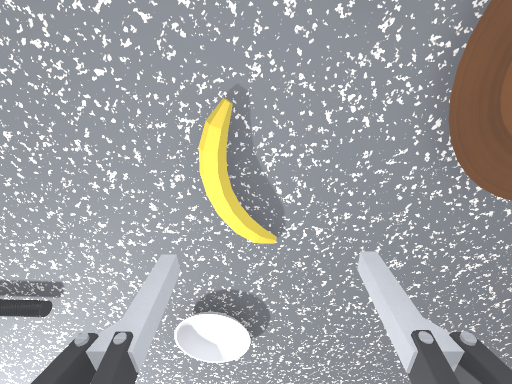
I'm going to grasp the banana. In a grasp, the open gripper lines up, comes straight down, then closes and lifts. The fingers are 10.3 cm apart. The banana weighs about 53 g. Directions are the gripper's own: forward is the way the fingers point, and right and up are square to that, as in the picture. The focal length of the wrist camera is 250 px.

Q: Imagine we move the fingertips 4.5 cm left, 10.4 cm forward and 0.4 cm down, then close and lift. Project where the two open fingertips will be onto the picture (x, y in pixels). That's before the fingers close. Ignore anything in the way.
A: (166, 192) and (272, 189)

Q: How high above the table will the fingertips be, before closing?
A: 1.4 cm

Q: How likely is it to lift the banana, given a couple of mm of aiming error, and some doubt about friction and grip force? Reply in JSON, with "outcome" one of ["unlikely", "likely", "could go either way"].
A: {"outcome": "could go either way"}
